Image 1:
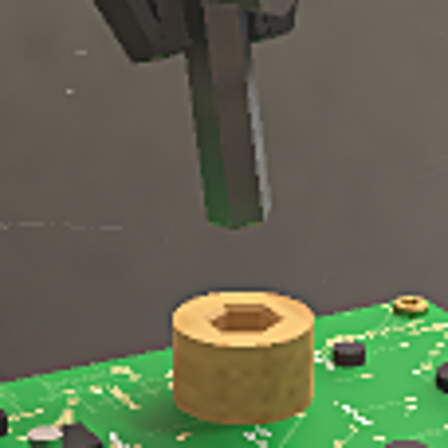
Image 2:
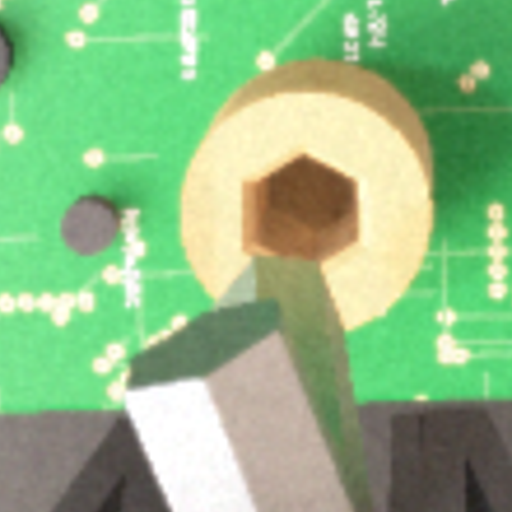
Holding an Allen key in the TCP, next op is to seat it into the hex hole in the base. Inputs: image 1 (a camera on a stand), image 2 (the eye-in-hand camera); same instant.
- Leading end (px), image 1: (239, 218)
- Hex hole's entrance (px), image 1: (242, 318)
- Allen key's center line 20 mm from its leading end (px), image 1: (223, 93)
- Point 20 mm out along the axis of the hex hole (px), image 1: (242, 192)
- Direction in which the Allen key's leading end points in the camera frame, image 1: [0.17, 0.90, 0.40]
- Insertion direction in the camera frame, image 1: [0.05, 0.92, 0.38]
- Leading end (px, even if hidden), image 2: (277, 309)
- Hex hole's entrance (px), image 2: (305, 215)
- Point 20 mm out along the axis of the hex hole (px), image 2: (282, 299)
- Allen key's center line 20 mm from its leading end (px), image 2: (285, 421)
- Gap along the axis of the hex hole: 15.0 mm
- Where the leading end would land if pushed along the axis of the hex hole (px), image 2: (295, 245)
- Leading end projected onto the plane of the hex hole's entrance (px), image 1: (240, 311)

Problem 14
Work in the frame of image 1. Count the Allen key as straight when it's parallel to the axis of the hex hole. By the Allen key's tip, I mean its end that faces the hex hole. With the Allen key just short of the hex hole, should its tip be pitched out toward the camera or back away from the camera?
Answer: Out toward the camera

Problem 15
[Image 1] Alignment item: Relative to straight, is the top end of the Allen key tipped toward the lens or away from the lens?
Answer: The top end is tipped 3° toward the lens.

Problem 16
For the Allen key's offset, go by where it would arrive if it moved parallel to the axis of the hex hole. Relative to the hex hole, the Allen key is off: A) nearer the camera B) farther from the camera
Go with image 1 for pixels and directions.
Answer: B

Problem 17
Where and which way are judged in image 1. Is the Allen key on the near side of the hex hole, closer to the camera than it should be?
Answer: No

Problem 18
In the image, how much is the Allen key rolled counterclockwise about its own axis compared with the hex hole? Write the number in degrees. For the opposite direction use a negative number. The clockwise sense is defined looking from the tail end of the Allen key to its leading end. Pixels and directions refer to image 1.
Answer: 20
